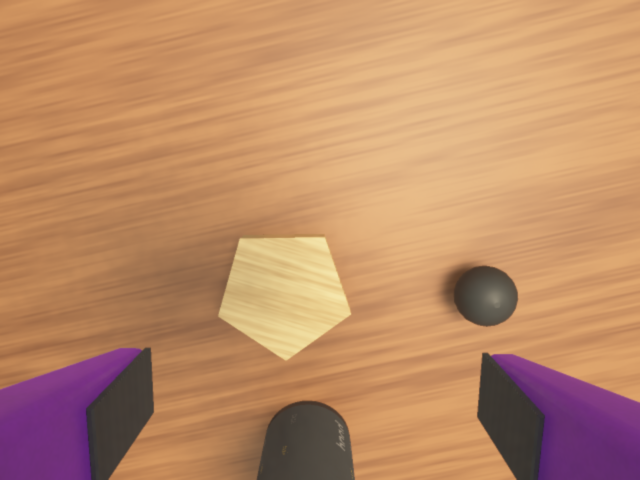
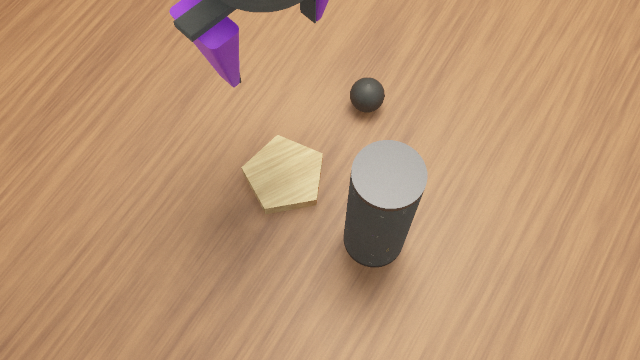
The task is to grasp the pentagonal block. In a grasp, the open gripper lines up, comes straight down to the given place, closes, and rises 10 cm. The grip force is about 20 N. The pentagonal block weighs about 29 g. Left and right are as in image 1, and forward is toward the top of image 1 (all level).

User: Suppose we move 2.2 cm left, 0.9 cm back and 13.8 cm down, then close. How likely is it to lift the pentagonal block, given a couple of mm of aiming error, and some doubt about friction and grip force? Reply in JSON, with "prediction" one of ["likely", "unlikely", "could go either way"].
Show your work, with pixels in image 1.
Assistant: Open fingertips: [210, 271] and [344, 273]
Their height above the table: 2.0 cm
Way in: clear.
Between the pads: nothing. They close 0.7 cm short of it.
Answer: {"prediction": "unlikely"}

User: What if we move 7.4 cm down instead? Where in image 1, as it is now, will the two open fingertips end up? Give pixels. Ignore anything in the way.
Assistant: [225, 288] and [410, 291]

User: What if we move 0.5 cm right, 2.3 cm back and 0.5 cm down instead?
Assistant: [189, 458] and [487, 462]

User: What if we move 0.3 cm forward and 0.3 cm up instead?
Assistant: [146, 372] and [485, 377]

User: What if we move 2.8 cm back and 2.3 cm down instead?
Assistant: [190, 432] and [443, 435]

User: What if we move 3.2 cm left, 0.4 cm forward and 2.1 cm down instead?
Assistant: [61, 326] and [330, 331]

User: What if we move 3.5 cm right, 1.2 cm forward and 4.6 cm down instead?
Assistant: [314, 276] and [538, 279]
